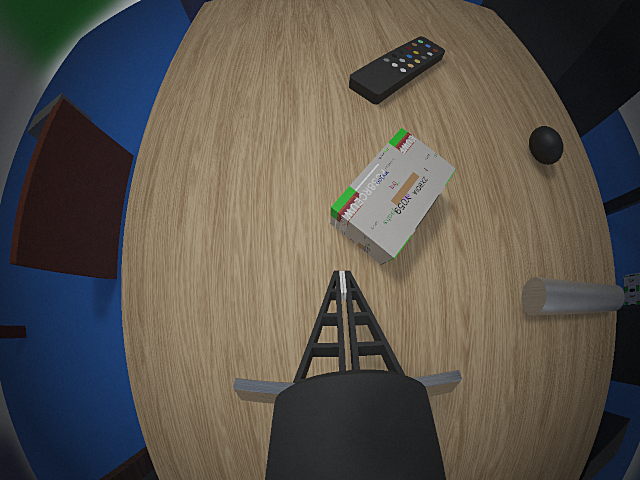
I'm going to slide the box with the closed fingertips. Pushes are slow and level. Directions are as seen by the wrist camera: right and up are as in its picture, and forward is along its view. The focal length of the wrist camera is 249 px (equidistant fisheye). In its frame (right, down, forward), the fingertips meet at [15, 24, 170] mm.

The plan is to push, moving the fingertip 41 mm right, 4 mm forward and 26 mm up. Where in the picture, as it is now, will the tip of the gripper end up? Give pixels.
[396, 237]

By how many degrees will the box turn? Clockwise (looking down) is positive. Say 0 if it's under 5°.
-16

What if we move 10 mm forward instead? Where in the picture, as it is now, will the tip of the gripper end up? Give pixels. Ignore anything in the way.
[340, 272]

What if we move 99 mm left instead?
[206, 272]
